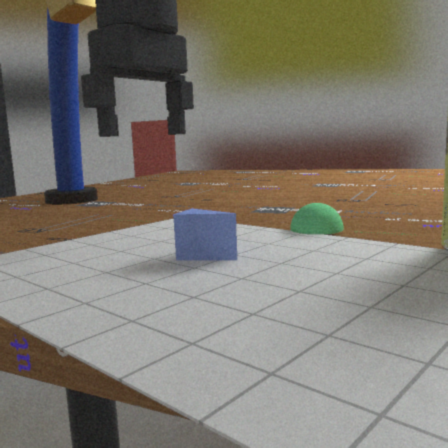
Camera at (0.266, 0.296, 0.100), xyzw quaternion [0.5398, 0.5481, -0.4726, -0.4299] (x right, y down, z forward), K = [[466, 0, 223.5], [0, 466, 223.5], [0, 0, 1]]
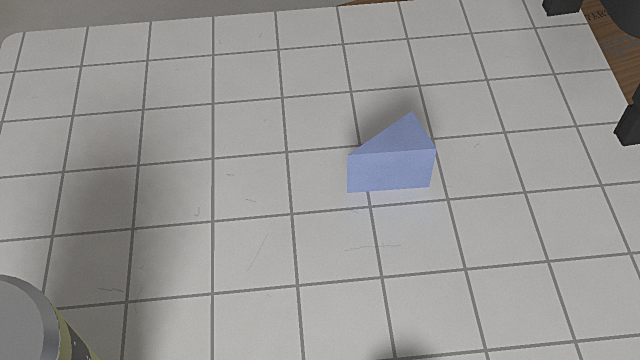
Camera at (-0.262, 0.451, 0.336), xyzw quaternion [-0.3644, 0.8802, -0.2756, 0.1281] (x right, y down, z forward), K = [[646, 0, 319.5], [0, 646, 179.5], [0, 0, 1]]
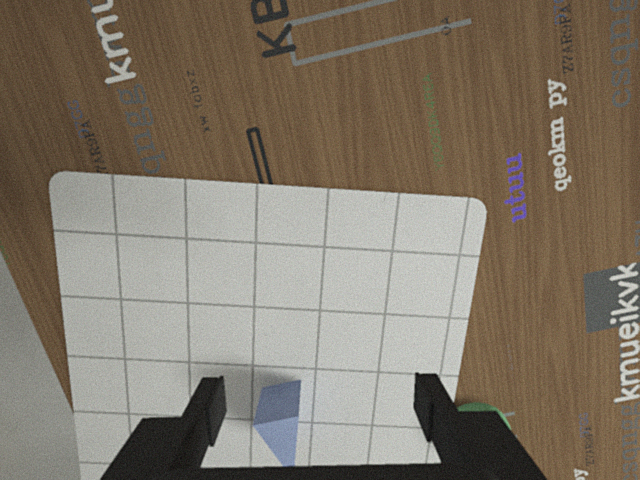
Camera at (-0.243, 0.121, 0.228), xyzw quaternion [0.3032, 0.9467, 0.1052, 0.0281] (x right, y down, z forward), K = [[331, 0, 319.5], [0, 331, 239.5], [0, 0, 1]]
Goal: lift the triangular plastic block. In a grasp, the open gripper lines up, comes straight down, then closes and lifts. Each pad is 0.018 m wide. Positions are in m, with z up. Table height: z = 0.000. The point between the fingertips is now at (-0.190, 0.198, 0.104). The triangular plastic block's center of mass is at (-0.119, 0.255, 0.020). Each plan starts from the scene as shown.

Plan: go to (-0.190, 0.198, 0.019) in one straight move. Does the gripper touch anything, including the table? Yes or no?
No

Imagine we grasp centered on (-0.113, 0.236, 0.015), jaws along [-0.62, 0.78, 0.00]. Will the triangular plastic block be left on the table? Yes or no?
No

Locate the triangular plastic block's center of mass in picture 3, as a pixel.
(284, 419)

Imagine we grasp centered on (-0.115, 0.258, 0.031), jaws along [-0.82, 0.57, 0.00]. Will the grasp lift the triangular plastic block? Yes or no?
Yes

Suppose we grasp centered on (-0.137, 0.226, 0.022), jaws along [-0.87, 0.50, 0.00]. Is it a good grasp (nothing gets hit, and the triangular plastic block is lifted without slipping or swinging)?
No

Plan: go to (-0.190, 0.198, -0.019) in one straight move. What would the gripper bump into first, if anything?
The table
